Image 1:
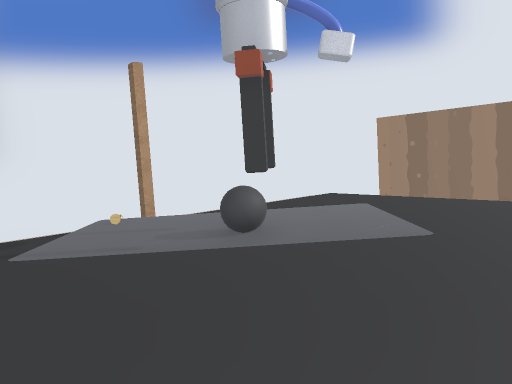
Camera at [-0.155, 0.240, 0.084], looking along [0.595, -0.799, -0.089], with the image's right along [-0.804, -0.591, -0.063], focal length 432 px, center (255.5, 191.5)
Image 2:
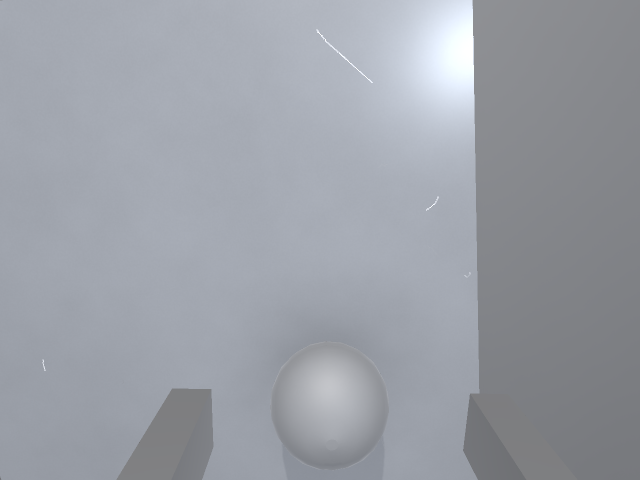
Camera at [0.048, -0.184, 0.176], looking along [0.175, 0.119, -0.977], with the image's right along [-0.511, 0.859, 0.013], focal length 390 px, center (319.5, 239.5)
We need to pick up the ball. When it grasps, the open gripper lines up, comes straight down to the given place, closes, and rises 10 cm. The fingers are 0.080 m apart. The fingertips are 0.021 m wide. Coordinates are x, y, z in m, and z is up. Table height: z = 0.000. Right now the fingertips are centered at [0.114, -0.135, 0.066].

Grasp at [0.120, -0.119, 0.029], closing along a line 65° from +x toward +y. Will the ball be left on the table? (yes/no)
no
